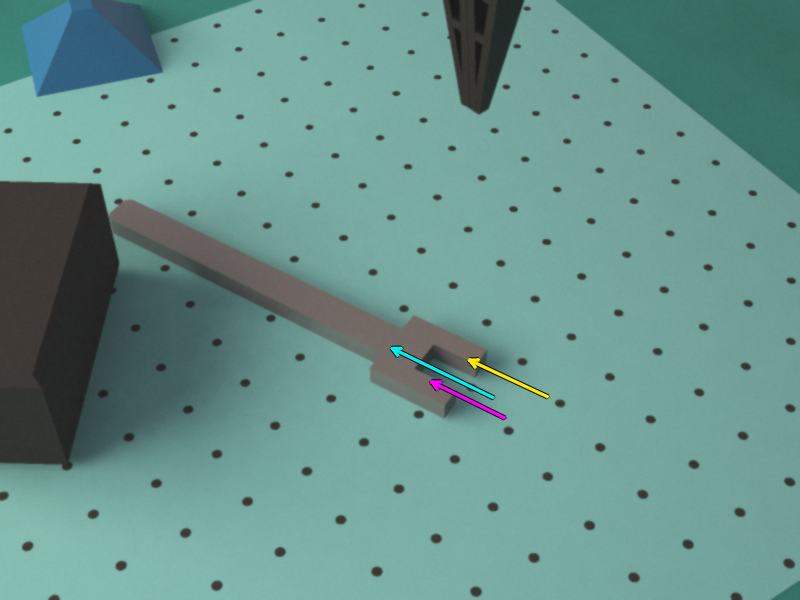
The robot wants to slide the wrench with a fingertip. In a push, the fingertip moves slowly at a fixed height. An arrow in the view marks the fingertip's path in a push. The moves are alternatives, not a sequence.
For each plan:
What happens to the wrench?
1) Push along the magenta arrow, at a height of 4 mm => It slides along with almost no turn.
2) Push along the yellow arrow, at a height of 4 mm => It slides along with almost no turn.
